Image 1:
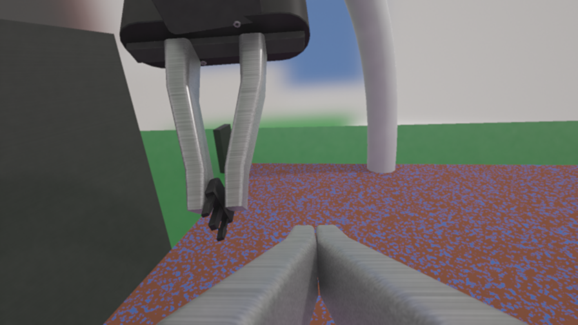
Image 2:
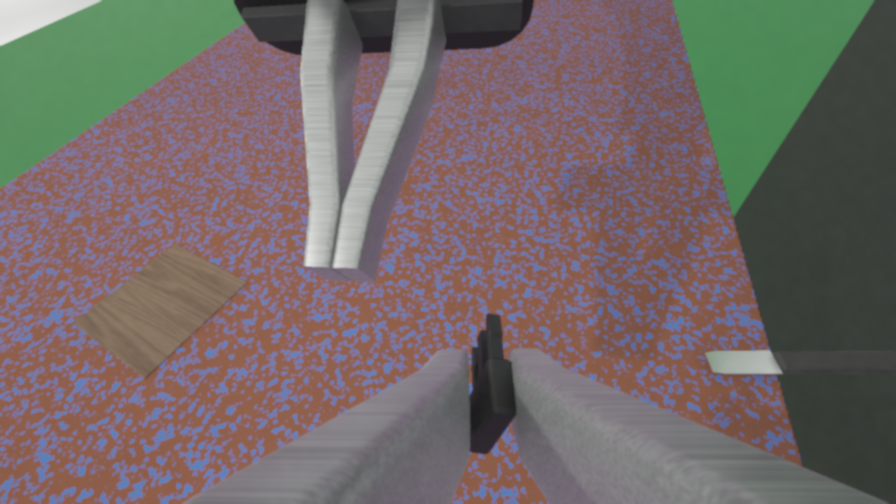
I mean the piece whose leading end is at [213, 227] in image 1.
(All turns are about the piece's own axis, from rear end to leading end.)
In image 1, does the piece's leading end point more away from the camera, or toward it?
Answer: Toward

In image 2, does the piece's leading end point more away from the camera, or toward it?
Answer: Away

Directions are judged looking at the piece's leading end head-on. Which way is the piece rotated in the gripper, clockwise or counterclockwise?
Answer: Counterclockwise

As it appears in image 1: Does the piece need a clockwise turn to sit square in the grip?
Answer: Yes

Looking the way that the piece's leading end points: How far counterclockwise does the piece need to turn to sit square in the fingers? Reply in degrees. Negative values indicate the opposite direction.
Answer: 16
